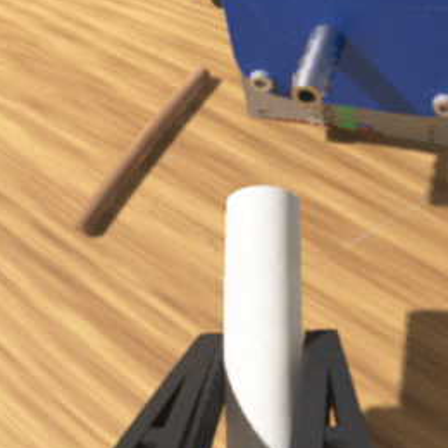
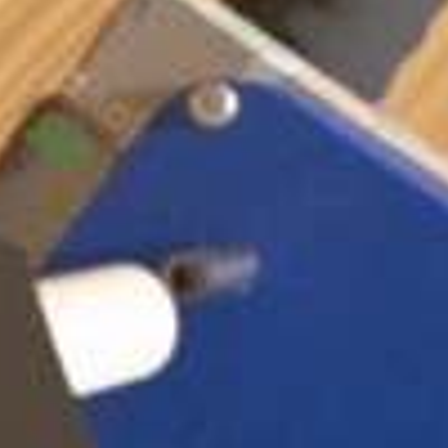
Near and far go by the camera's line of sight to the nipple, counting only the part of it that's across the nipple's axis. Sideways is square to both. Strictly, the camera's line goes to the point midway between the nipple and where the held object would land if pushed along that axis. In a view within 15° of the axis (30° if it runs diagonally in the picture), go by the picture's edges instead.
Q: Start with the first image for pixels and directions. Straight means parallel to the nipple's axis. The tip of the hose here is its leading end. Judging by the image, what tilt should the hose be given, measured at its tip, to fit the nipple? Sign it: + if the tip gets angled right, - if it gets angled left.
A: 15.9°

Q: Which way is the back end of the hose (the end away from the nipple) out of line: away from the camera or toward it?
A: Away from the camera

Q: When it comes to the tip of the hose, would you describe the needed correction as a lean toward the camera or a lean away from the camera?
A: Away

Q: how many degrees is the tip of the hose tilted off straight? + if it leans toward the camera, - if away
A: +6.4°

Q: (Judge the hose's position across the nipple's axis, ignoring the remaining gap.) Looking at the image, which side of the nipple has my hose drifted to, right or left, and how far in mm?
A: Left, 0.9 mm

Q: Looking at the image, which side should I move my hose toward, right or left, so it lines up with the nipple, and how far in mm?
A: Right, 0.9 mm

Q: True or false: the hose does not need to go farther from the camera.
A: False

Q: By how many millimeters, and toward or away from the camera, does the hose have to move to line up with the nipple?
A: 3.3 mm away from the camera.

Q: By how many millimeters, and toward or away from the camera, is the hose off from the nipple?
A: 3.3 mm toward the camera.
